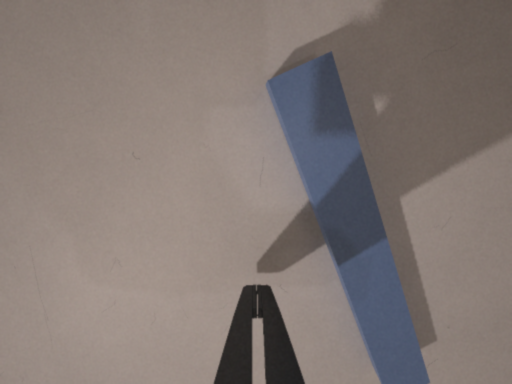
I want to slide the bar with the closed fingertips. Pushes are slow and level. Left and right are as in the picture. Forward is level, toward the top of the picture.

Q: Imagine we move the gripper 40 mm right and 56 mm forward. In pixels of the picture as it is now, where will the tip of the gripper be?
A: (353, 174)

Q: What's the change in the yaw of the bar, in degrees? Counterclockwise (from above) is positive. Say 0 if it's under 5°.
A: -18
